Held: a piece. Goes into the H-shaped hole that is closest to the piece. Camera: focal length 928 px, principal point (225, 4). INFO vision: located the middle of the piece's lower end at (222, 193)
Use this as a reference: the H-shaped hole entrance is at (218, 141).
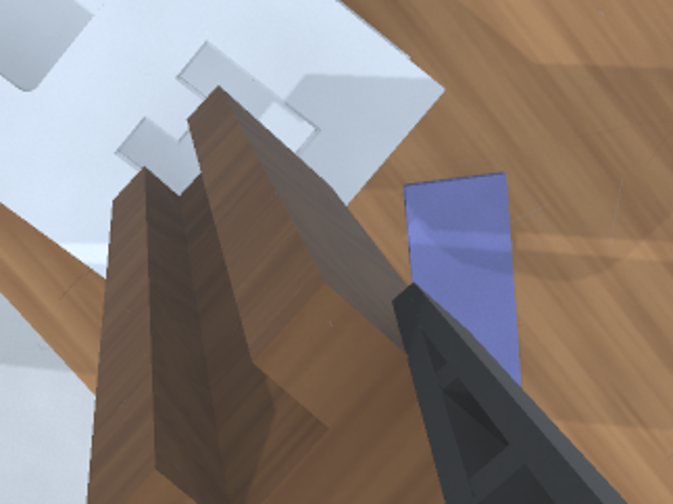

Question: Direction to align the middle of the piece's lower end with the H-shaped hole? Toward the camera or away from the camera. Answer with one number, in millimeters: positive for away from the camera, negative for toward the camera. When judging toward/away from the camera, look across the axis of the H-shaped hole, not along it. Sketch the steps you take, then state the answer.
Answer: Leading end at (222, 193), H-shaped hole at (218, 141)
Gap along the axis ≈ 25.6 mm
Pushed straight in, it lands at (219, 159)
Its miss has a component of 17.4 px away from the camera
Scale that way ≈ 3.59 px/mm
Offset = 17.4 / 3.59 = 4.8 mm
Answer: -4.8

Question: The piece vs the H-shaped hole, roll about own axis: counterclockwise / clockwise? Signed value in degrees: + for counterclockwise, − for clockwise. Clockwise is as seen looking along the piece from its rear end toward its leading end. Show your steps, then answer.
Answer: Across its leading end, its midline runs from (170, 250) to (275, 135)
Matched to the H-shaped hole, that would run from (174, 253) to (271, 132)
So it's rolled about 4° clockwise
Answer: -4

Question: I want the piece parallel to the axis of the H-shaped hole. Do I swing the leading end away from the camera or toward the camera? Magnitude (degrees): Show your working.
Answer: If it were straight, the piece would be seen about 21° from end-on
It's seen about 17° from end-on
Its rear end leans 21 - 17 = 4° toward the camera, so its leading end points away from the camera
Answer: toward, 4°

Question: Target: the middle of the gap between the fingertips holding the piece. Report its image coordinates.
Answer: (304, 431)

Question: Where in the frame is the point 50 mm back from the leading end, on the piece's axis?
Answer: (247, 267)
